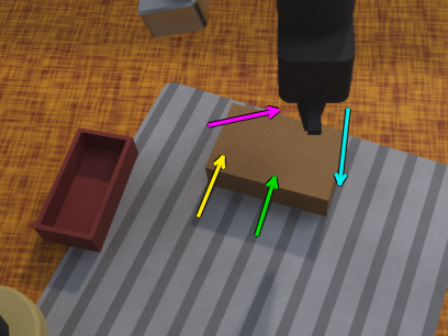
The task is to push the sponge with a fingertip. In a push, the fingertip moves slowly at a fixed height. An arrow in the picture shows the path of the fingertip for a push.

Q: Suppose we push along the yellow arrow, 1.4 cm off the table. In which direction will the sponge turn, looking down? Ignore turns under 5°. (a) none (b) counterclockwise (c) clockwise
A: c
